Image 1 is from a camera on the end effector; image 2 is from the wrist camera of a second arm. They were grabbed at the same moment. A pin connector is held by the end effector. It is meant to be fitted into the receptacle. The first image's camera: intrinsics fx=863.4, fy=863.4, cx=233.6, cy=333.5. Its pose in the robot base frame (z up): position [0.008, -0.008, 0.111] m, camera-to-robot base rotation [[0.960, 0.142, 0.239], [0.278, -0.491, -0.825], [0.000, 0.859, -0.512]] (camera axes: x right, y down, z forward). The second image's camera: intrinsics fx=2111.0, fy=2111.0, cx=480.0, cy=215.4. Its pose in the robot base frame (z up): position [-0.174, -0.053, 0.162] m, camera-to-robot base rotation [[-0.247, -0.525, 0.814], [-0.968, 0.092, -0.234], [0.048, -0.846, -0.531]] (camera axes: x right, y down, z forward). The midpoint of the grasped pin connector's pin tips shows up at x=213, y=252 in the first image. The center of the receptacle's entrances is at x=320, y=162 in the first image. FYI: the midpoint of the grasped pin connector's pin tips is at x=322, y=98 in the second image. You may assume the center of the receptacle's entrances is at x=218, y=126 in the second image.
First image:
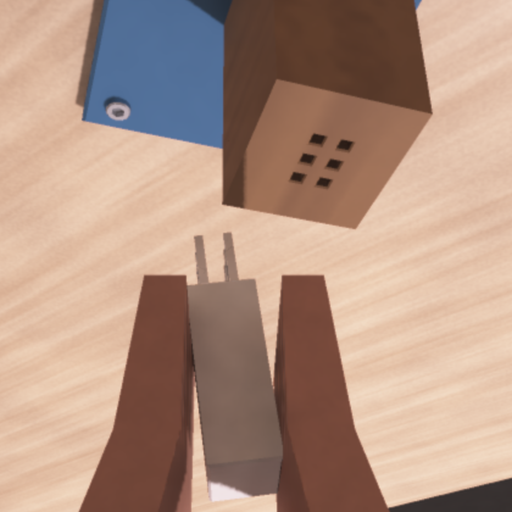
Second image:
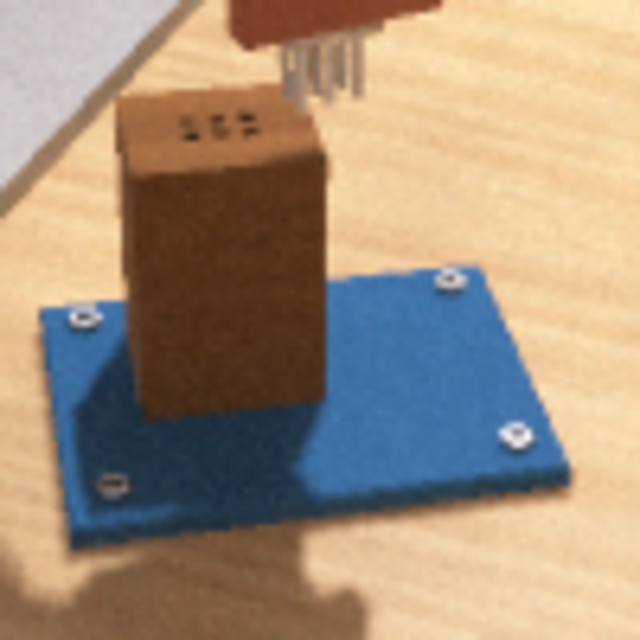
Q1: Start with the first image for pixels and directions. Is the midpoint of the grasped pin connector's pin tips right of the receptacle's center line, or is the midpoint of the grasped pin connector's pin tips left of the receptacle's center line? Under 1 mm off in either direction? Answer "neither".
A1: left
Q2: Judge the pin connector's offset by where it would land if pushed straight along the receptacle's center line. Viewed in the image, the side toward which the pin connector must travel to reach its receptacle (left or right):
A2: Right
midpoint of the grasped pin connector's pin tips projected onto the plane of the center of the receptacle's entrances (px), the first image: x=214, y=198
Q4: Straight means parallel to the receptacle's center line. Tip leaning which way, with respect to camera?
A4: Toward the camera.
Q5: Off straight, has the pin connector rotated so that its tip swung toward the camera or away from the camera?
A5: Toward the camera
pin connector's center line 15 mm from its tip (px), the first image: x=228, y=359
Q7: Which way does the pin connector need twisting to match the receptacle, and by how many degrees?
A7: Clockwise, 16.2°
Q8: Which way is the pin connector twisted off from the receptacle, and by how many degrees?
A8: Counterclockwise, 16.2°
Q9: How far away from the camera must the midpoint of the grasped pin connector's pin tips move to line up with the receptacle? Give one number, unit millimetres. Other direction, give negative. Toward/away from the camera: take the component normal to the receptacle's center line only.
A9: -6.1
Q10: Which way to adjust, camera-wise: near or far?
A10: Near.
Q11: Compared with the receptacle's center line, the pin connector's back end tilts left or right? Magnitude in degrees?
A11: 7.1° right
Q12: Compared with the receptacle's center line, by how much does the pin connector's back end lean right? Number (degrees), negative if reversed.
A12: 7.1
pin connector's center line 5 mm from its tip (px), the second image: x=321, y=56
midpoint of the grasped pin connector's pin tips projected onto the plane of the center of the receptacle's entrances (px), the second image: x=321, y=165
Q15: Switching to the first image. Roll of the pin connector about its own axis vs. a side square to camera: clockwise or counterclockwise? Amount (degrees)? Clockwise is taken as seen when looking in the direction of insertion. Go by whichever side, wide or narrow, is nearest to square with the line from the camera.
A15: 3.4° clockwise
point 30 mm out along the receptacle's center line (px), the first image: x=335, y=379
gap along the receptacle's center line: 8.7 mm
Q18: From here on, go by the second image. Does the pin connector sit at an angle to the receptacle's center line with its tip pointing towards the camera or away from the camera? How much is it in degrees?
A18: 7.4° towards
